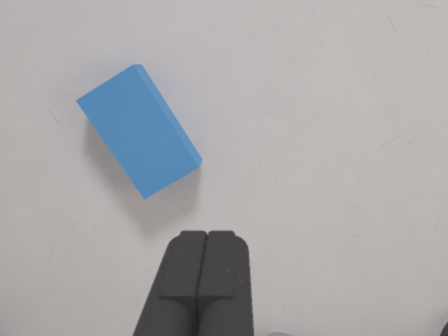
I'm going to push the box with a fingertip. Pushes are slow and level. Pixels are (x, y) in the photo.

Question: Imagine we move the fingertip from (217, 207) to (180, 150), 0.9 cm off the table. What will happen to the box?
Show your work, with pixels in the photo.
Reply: In the photo, it goes mostly up.
The center of mass is at (143, 131).
The push's line passes right of the center of mass.
Pushing up, right of the center of mass, turns it counterclockwise.
Answer: It slides, and turns counterclockwise by about 10° (seen from above).
